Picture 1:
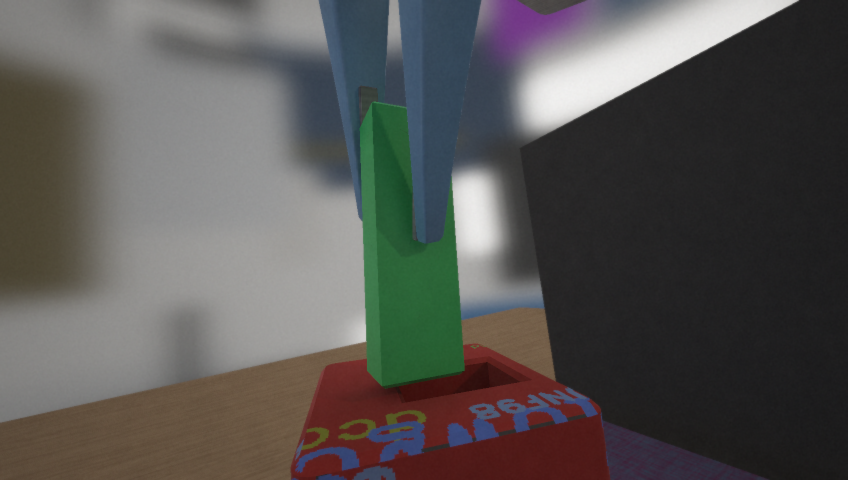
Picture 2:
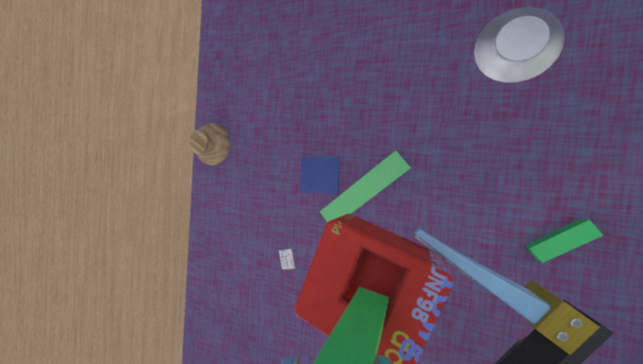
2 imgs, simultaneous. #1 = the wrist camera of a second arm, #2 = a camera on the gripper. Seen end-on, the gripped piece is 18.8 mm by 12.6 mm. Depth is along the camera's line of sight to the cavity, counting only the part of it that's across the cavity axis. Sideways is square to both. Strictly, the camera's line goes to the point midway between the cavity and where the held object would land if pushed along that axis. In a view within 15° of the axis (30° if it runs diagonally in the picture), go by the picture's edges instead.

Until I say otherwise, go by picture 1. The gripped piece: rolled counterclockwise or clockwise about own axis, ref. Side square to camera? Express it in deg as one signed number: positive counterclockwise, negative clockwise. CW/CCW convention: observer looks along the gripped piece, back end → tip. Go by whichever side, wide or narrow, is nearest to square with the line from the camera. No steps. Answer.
+21
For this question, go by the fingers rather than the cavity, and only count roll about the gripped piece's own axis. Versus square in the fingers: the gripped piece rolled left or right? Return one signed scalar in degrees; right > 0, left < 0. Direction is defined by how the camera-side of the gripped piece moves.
-14
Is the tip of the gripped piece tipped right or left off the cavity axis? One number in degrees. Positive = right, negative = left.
-2
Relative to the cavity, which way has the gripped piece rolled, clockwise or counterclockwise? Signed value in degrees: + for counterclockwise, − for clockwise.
+10
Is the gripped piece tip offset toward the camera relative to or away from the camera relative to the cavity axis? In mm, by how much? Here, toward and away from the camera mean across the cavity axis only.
Toward, 5.4 mm
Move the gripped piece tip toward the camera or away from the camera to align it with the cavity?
Away
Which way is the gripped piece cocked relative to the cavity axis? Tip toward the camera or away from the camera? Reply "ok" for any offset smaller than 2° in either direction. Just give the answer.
ok
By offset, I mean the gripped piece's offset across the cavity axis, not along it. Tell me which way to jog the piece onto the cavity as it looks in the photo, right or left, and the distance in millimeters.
Right, 9.0 millimeters
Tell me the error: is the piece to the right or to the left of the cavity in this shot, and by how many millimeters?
To the left, 9.0 millimeters
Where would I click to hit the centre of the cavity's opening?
(453, 375)
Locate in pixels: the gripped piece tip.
(414, 374)
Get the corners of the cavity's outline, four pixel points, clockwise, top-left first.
(393, 372), (486, 357), (524, 379), (406, 400)
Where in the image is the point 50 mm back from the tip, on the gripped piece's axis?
(404, 162)
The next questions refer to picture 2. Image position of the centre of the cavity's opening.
(372, 285)
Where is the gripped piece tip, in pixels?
(369, 312)
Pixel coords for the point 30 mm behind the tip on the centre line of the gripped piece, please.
(353, 355)
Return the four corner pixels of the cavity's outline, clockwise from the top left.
(362, 248), (406, 270), (383, 325), (340, 300)
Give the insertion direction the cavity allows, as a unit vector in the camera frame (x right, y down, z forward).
[0.36, 0.02, 0.93]
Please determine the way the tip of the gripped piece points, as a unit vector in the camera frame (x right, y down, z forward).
[0.36, 0.06, 0.93]
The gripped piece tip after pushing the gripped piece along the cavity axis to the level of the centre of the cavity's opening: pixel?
(370, 309)
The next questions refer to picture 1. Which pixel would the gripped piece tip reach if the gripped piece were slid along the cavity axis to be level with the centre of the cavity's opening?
(415, 386)
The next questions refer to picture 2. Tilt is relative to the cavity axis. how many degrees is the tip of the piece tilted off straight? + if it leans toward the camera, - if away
-2°
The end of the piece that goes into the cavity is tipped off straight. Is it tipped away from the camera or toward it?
away
